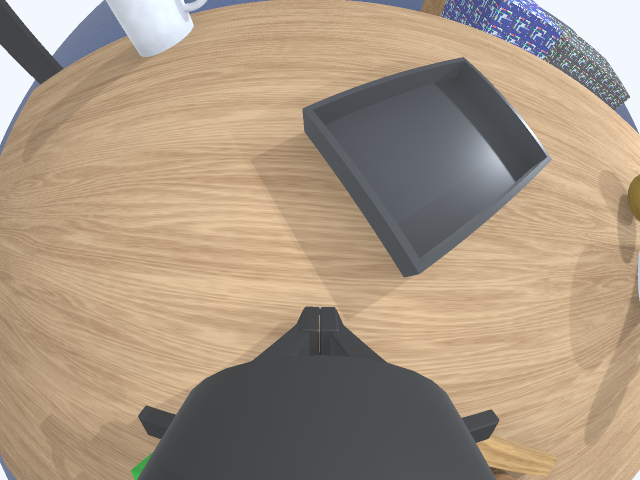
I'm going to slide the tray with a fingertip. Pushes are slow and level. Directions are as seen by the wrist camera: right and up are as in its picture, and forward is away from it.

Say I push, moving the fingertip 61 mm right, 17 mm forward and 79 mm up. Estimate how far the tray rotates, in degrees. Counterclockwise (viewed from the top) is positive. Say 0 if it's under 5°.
0

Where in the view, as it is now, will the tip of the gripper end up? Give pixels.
(425, 177)

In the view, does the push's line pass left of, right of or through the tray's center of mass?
Through it
